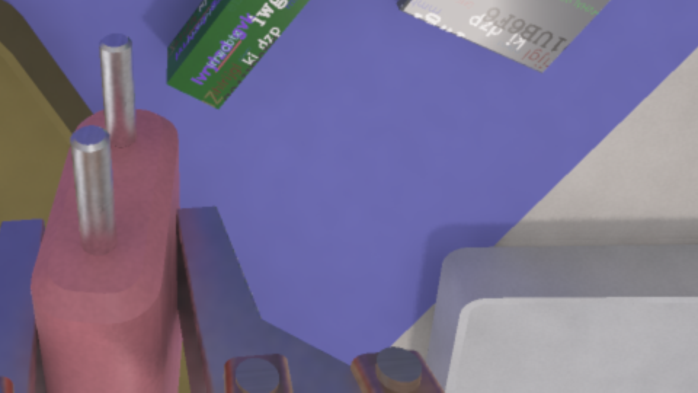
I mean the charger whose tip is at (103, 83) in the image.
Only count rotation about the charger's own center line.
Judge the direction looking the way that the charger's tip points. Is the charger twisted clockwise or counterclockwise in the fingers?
Counterclockwise
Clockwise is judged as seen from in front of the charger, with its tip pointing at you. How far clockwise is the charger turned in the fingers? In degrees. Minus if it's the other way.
11
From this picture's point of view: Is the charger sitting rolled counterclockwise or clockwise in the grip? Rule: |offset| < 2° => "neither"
Clockwise
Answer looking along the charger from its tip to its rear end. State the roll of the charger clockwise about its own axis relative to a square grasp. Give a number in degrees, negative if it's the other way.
11
